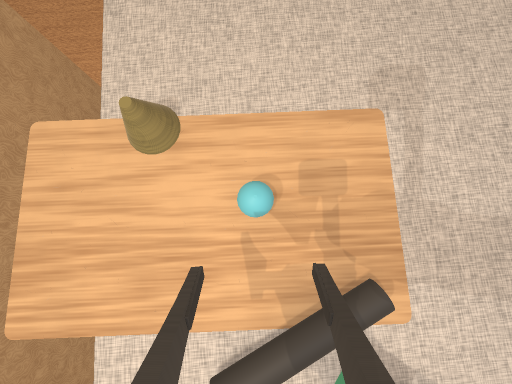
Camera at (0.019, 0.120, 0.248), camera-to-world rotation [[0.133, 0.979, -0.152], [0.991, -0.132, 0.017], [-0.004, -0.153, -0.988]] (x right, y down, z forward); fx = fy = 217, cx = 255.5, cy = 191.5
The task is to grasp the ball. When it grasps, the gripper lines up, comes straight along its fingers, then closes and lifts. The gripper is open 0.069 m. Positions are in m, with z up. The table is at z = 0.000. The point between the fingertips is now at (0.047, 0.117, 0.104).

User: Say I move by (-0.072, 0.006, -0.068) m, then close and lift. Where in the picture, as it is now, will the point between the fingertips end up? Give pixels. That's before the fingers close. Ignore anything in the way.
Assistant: (253, 180)

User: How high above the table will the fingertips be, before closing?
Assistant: 0.035 m

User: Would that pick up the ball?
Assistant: No.

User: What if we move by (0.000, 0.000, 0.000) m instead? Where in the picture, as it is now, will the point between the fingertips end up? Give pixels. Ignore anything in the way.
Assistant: (258, 269)

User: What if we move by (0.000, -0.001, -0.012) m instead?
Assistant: (256, 266)

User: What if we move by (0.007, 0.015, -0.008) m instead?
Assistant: (282, 274)

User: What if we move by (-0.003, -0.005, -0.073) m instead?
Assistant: (252, 251)

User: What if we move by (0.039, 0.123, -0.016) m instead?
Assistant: (441, 298)

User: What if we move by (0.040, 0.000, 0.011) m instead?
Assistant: (268, 348)

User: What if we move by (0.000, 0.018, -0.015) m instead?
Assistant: (282, 261)
